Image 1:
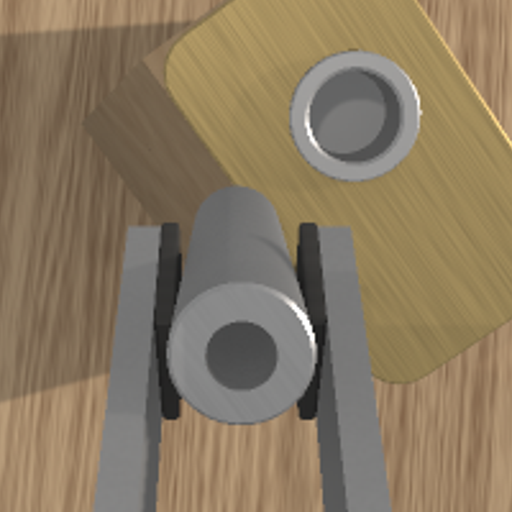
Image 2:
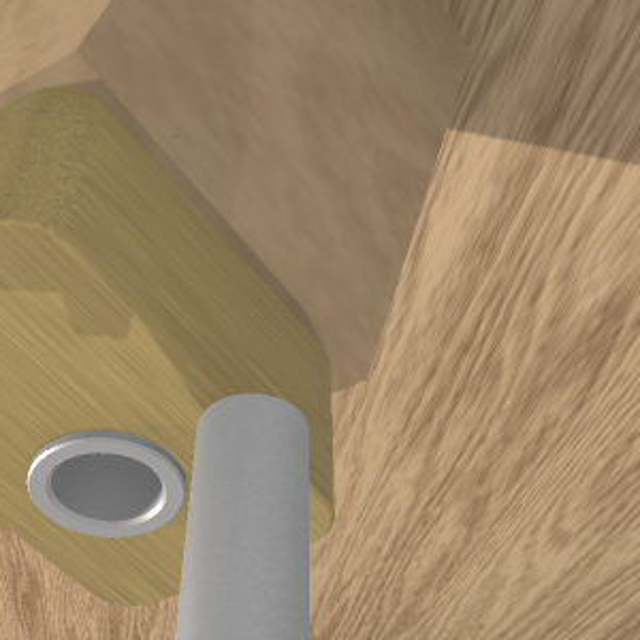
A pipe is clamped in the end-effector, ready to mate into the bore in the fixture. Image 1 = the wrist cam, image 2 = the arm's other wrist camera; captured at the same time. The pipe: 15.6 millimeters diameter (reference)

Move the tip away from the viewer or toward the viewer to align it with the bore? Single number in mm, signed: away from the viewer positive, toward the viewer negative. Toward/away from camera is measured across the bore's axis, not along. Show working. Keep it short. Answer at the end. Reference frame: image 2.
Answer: Tip at (253, 430), bore at (106, 491)
Gap along the axis ≈ 3.4 mm
Pushed straight in, it lands at (254, 410)
Its miss has a component of 94.2 px toward the viewer
Scale that way ≈ 4.34 px/mm
Offset = 94.2 / 4.34 = 21.7 mm
Final answer: 21.7
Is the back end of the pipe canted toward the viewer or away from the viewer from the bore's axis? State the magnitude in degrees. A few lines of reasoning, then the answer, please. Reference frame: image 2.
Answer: Tip at (253, 430)
20 mm back along its center line: (245, 570)
If it were straight, that would be at (245, 570)
The difference has a component of 0.0 px away from the viewer
At about 4.76 px/mm, that's 0.0 / 4.76 = 0.0 mm
Its back end leans asin(0.0 / 20) = 0° that way
Final answer: 0°
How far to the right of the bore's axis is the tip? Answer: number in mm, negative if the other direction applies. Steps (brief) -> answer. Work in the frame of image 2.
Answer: Tip at (253, 430), bore at (106, 491)
Gap along the axis ≈ 3.4 mm
Pushed straight in, it lands at (254, 410)
Its miss has a component of 137.0 px to the right
Scale that way ≈ 6.81 px/mm
Offset = 137.0 / 6.81 = 20.1 mm
Final answer: 20.1
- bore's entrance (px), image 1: (355, 117)
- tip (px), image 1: (236, 228)
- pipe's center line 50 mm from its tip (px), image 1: (239, 301)
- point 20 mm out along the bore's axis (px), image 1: (372, 125)
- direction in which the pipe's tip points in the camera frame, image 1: [0.00, -0.16, 0.99]
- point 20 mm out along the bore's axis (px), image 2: (82, 625)
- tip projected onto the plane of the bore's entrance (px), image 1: (236, 224)
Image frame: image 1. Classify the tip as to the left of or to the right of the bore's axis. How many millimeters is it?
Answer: left, 21.7 mm
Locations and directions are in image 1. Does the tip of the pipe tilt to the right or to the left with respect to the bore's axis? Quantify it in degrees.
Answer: 0°
